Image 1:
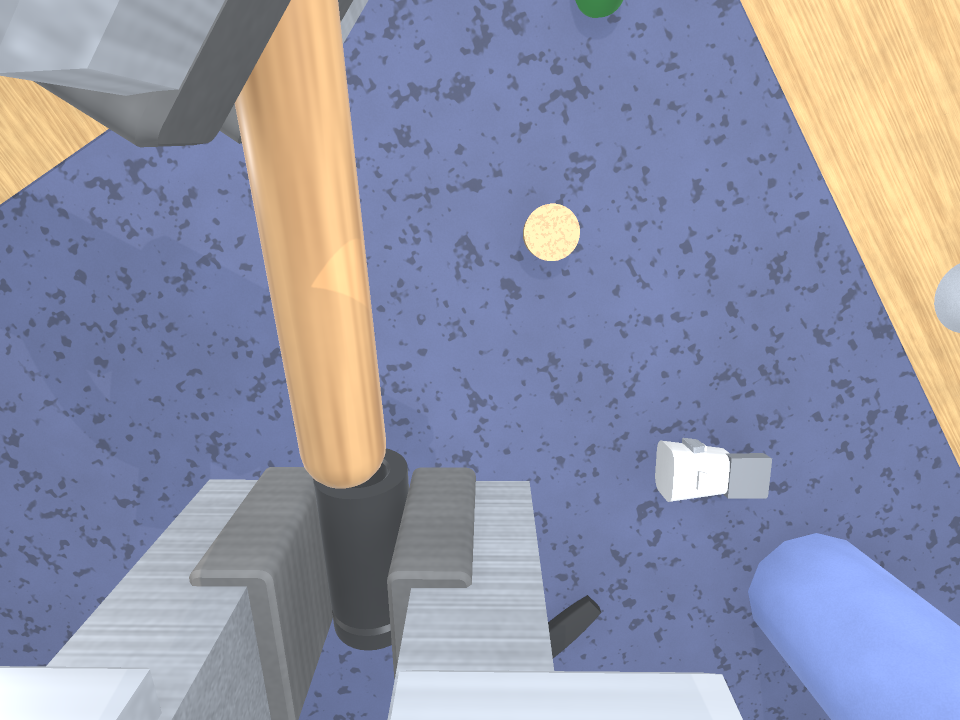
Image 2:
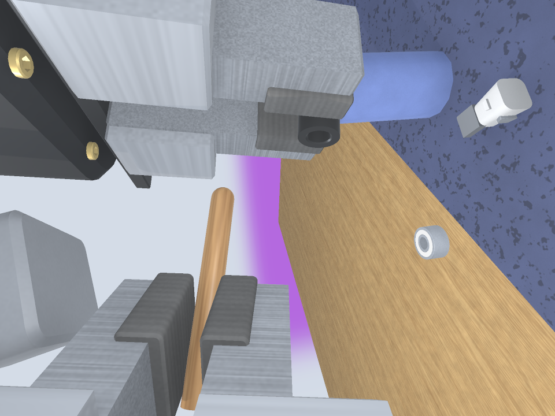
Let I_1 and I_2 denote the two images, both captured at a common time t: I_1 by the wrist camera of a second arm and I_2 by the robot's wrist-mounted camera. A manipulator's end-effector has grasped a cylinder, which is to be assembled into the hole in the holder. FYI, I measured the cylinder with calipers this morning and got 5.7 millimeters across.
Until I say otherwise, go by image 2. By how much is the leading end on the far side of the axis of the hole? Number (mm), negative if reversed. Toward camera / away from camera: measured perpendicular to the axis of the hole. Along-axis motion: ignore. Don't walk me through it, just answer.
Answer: 2.3
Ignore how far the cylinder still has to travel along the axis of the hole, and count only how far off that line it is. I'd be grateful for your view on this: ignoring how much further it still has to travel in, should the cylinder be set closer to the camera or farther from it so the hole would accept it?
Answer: closer
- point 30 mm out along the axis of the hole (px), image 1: (334, 209)
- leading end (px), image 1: (348, 479)
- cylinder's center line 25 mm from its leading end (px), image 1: (289, 77)
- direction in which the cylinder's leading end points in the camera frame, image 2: [0.07, -0.94, 0.33]
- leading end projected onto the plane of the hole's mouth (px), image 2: (229, 136)
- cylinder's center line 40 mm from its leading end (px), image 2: (200, 363)
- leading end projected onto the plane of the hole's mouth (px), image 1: (366, 634)
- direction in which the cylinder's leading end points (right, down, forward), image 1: [0.02, 0.91, 0.41]
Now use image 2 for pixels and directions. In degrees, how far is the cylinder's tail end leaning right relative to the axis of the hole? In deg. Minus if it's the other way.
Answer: -1
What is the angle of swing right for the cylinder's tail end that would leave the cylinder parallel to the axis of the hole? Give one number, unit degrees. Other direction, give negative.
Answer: 1
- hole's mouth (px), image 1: (361, 470)
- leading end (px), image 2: (224, 188)
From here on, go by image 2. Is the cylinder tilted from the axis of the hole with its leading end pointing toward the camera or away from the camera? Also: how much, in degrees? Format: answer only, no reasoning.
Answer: away, 1 degree
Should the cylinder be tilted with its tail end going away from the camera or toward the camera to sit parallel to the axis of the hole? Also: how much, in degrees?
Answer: away, 1 degree
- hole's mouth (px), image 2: (318, 137)
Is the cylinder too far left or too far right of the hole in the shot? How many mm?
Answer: Left, 23.4 mm
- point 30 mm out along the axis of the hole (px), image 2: (317, 252)
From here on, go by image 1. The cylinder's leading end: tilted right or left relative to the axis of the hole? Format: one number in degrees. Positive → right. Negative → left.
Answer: 1
